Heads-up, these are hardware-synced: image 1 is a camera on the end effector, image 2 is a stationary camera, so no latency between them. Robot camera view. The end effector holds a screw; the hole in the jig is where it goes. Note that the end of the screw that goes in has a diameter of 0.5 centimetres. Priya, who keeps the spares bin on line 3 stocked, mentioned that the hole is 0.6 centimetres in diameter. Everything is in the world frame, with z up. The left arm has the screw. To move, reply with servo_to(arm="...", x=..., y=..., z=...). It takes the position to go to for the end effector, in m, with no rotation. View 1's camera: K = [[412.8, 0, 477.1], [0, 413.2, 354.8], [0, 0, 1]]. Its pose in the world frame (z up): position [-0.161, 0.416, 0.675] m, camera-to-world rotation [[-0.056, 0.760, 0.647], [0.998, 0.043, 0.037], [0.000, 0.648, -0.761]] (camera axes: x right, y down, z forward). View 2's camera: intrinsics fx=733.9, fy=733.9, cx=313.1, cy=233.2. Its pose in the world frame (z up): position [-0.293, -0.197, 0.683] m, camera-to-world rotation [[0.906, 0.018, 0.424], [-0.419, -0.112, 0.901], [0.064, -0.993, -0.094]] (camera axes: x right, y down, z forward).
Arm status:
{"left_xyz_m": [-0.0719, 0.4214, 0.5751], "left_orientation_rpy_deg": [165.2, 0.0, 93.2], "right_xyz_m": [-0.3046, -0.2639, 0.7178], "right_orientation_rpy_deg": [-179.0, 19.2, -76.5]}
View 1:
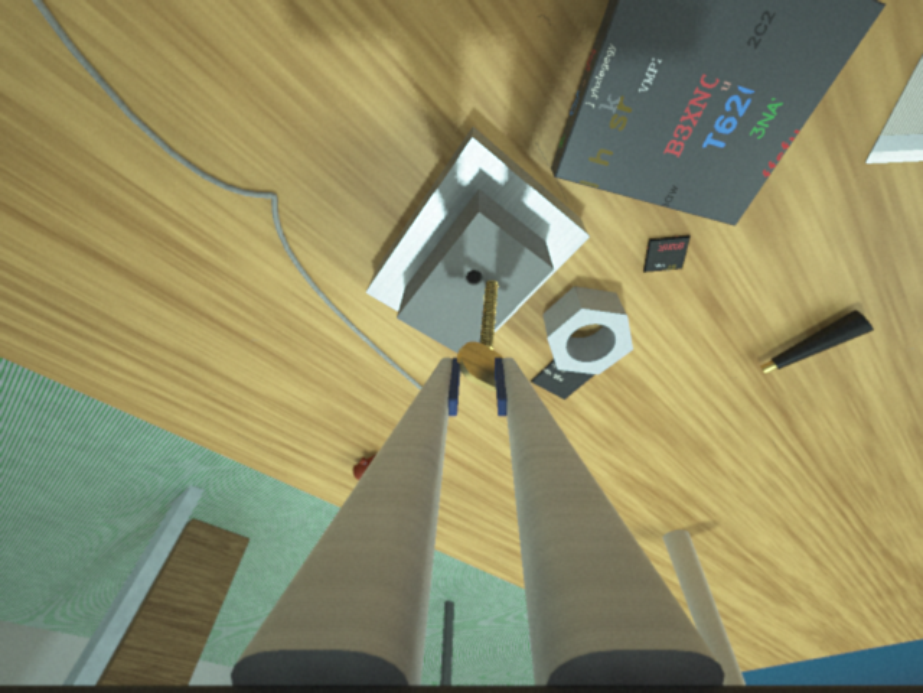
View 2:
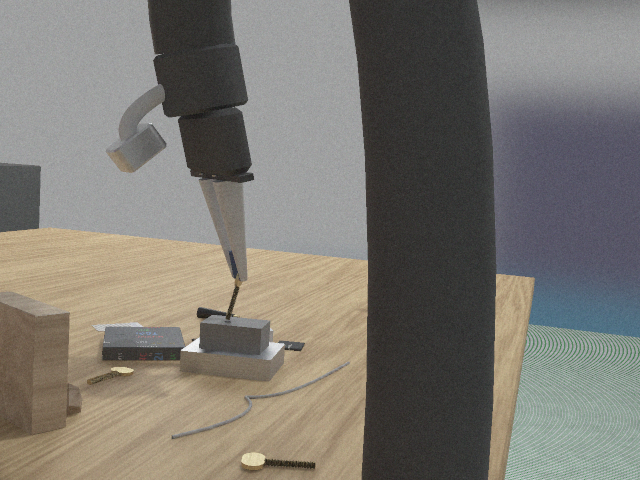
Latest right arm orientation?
[-179.0, 19.2, -76.5]
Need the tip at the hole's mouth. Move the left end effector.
servo_to(arm="left", x=-0.0740, y=0.4145, z=0.5744)
